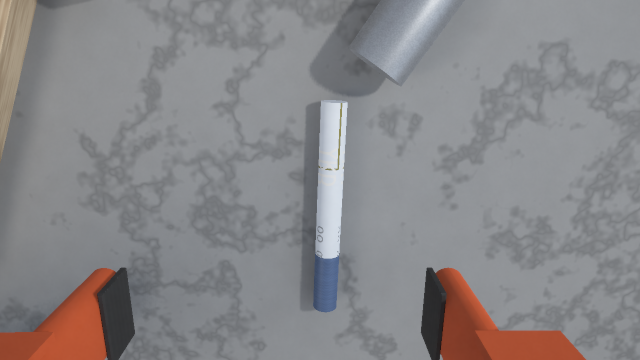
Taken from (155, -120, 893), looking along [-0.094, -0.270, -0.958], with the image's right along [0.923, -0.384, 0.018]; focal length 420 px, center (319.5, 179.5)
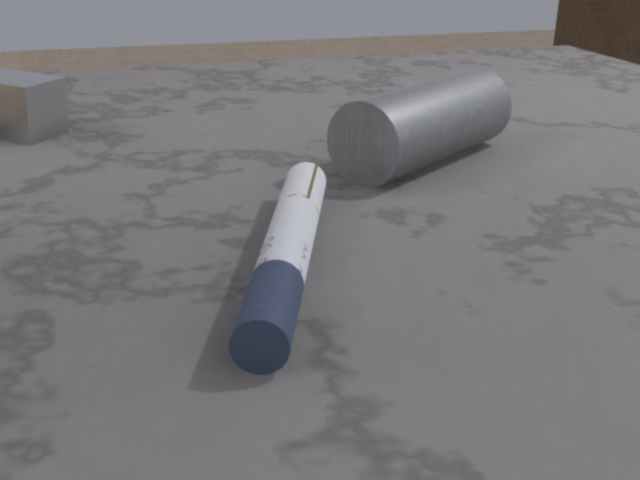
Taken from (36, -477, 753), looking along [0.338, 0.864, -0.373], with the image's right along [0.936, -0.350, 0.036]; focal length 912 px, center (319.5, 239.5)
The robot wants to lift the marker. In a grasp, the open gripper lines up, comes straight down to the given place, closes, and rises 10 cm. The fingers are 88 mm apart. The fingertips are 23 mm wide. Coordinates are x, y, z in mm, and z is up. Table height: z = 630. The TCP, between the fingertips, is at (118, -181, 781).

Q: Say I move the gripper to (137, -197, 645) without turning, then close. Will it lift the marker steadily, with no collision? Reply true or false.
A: false

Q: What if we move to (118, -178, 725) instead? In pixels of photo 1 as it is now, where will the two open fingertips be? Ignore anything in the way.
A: (182, 221) and (388, 222)

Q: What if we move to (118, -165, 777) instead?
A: (110, 250) and (403, 250)
